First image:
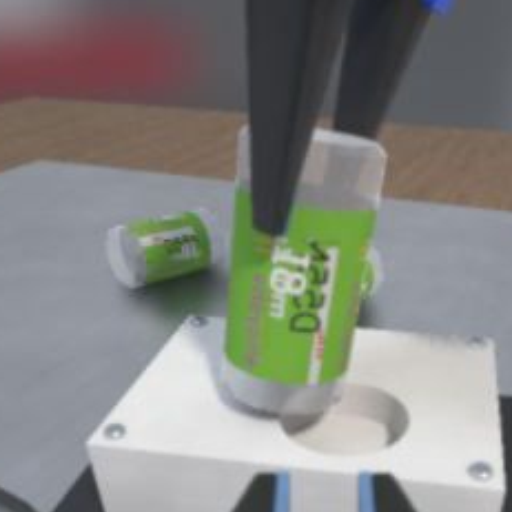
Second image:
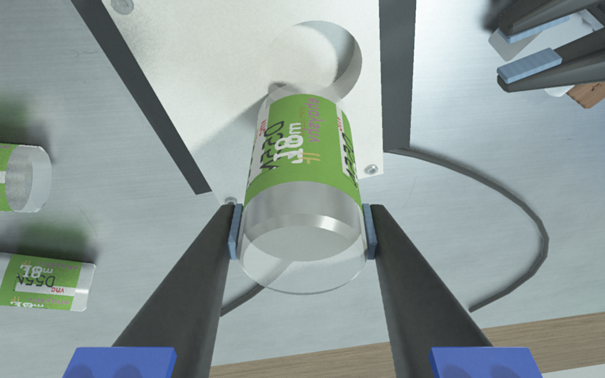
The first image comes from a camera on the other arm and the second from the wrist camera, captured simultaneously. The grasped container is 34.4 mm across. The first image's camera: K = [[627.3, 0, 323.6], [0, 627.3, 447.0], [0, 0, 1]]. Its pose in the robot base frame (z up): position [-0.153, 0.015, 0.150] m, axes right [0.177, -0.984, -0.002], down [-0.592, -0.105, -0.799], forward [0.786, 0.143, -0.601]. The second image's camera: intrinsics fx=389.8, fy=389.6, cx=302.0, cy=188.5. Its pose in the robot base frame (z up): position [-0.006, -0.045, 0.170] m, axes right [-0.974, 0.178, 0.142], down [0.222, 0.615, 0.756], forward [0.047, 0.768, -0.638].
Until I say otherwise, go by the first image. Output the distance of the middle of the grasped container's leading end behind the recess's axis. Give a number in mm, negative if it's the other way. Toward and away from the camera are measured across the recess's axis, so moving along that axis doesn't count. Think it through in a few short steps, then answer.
The first image: leading end at [282, 388], recess at [344, 416]
The second image: leading end at [303, 120], recess at [311, 70]
Let g be the gap along the axis, d the offset away from the first image's camera, and s the offset to the right in the first image
s ≈ -17.0 mm
In the first image it looks 7.6 mm out along the axis: 0.83 g + 0.56 d + 0.03 s = 7.6
In the second image it looks -8.2 mm across the axis (right is positive): -0.99 d - 0.13 s = -8.2
Solving: g = 2.7 mm, d = 10.5 mm
Answer: 10.5
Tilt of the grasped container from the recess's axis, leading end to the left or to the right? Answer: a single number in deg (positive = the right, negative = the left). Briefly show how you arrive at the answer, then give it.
Leading end at [282, 388]
50 mm back along its center line: [306, 204]
If it were straight, that would be at [274, 207]
The difference has a component of 31.6 px to the right
At about 4.17 px/mm, that's 31.6 / 4.17 = 7.6 mm
Its back end leans asin(7.6 / 50) = 9° that way, so its leading end points to the left
Answer: -9
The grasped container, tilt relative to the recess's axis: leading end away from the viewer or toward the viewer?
toward
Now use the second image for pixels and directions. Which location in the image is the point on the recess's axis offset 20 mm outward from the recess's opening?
[321, 106]
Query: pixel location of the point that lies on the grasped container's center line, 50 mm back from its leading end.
[302, 219]
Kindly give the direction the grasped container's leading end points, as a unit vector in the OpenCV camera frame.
[0.01, -0.69, 0.72]
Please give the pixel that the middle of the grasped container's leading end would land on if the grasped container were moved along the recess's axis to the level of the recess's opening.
[302, 115]
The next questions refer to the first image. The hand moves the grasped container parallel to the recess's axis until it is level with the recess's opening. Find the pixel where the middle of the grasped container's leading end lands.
[283, 396]
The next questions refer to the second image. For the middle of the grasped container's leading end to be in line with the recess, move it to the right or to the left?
right
